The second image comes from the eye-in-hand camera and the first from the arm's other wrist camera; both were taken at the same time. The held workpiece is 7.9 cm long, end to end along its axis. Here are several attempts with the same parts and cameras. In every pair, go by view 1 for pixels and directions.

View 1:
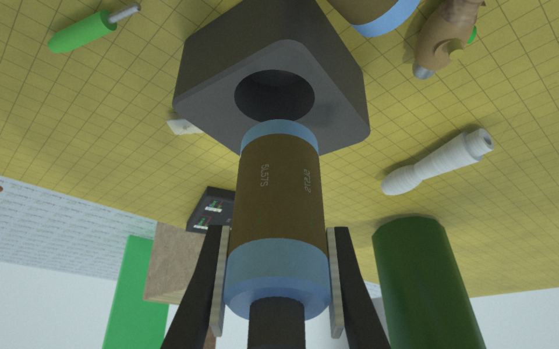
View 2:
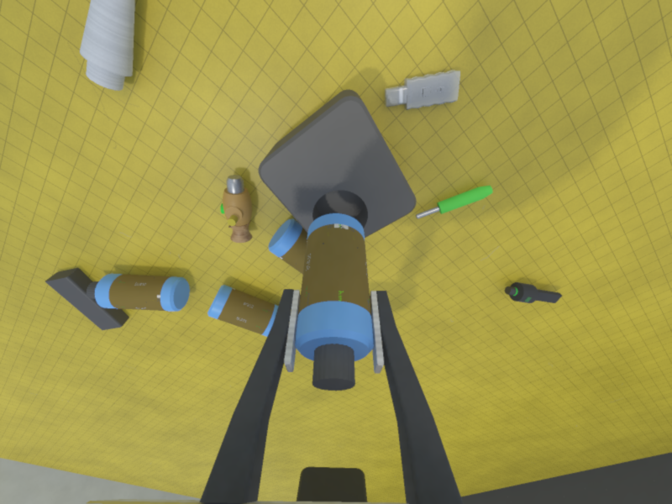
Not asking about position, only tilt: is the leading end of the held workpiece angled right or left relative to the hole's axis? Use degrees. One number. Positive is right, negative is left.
0.0
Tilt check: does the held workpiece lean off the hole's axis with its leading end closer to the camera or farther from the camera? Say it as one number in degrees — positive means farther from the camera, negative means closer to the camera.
+12.6
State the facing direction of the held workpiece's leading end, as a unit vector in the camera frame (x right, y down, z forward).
[0.01, -0.75, 0.67]

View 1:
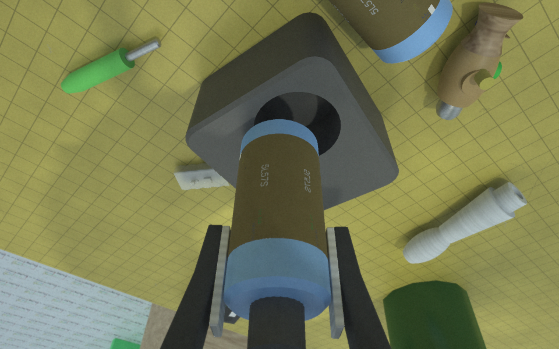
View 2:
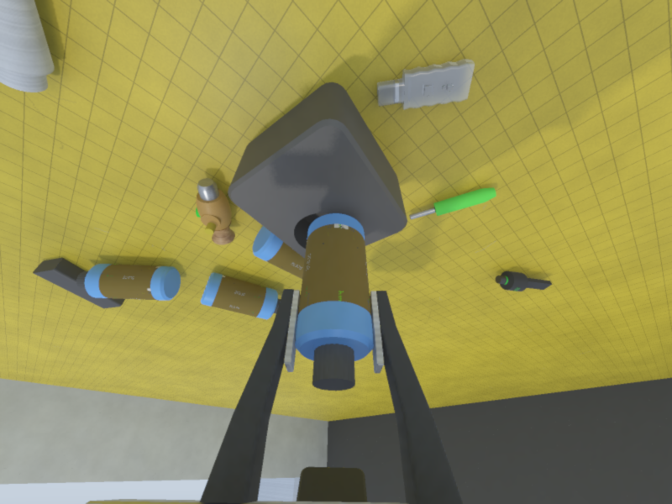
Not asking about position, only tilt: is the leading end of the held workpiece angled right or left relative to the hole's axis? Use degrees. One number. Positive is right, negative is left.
0.0
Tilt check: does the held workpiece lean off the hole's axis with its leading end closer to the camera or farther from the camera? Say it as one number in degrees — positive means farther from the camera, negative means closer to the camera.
-2.8
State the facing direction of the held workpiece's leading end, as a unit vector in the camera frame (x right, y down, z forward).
[0.01, -0.75, 0.67]

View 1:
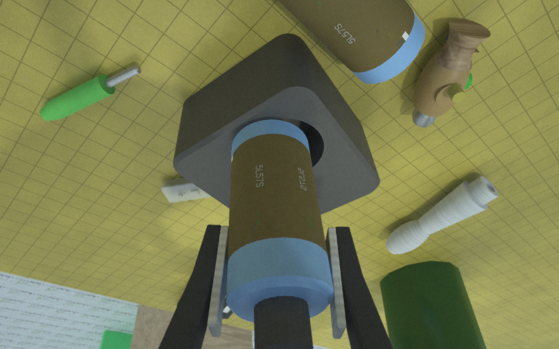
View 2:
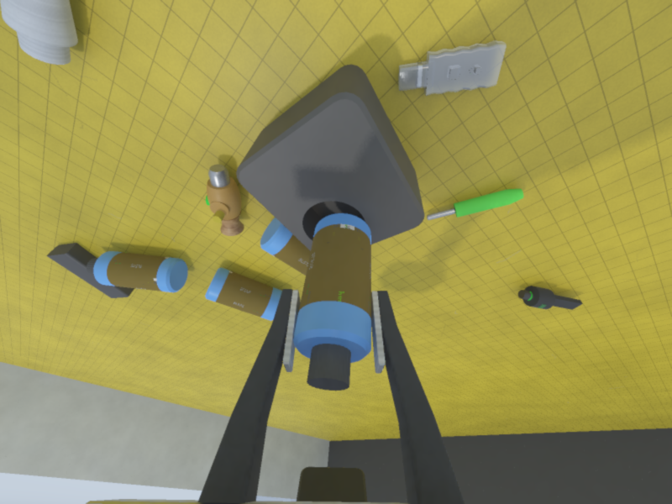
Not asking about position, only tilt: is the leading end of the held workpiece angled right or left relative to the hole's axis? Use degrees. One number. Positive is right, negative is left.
+0.2
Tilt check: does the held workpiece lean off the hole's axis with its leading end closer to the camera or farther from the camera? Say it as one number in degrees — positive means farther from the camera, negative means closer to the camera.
+0.6
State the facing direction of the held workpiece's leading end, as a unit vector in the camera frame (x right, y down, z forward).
[-0.06, -0.74, 0.67]

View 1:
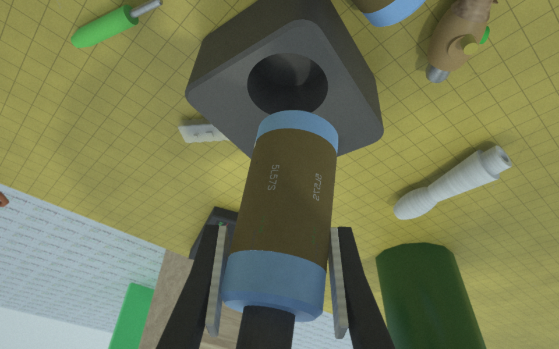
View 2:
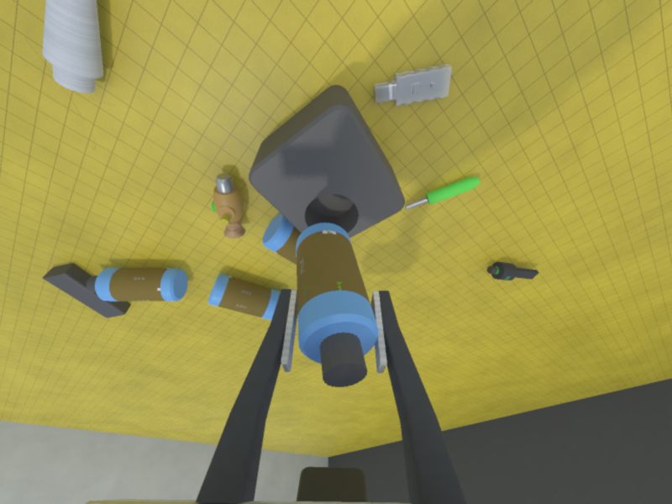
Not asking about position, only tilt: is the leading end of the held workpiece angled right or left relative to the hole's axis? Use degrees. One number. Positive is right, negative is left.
+5.4
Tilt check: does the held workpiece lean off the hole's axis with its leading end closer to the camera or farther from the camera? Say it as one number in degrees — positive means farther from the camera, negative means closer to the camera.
-7.7
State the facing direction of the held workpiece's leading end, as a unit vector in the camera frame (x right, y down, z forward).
[0.16, -0.85, 0.50]

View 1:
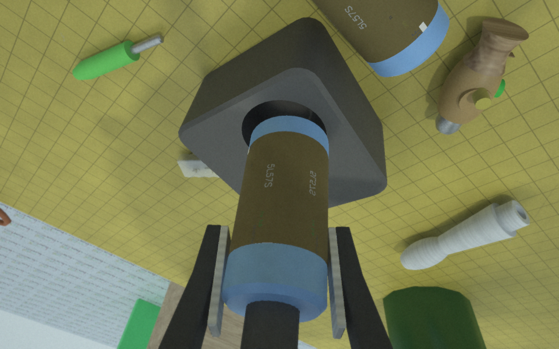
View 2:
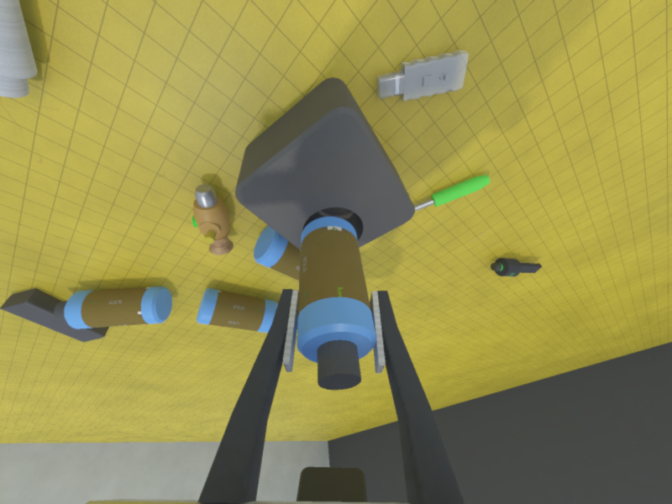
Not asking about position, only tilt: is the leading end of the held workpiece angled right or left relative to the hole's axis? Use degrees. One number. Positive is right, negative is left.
-3.0
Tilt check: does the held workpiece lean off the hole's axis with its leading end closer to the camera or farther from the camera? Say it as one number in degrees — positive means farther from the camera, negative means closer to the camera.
-3.7
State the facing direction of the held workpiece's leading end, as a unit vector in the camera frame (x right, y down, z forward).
[0.09, -0.79, 0.61]

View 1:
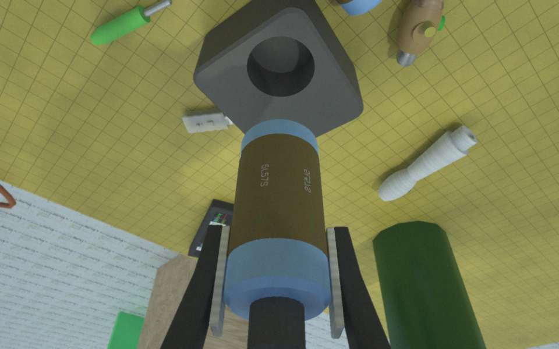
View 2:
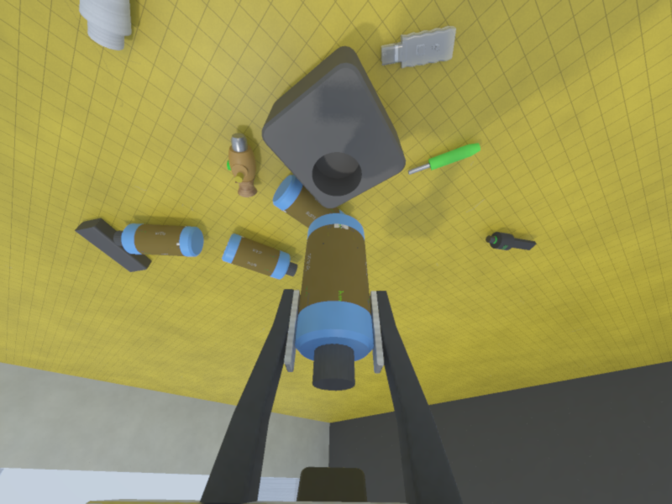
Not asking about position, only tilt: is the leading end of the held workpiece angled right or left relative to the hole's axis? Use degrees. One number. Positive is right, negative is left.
0.0
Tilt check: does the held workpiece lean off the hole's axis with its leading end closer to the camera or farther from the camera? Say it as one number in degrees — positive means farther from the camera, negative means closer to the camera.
0.0
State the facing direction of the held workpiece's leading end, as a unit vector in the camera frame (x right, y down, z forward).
[0.01, -0.75, 0.67]
